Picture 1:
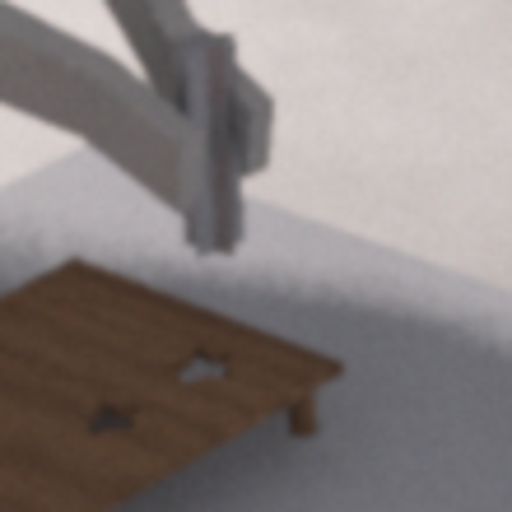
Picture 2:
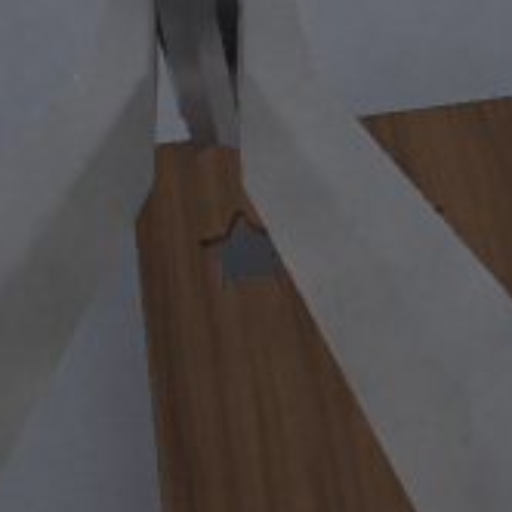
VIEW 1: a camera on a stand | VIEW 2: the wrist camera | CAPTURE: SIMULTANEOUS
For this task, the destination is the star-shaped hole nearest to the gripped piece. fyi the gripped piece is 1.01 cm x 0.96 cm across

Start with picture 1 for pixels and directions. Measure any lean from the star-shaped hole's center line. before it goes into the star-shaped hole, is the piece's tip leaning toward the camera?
yes
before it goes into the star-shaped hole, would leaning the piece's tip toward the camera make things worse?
yes
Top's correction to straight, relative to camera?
3° toward the camera.
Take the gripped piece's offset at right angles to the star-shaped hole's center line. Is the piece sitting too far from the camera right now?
No
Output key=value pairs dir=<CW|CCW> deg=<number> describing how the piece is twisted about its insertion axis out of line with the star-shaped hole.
dir=CW deg=7
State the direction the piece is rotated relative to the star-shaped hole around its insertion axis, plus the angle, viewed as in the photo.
clockwise, 7°
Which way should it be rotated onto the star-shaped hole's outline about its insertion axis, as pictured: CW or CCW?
CCW
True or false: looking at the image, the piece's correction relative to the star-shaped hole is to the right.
False
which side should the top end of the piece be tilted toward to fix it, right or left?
left
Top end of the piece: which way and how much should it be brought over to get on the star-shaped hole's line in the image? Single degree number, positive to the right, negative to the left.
-3°
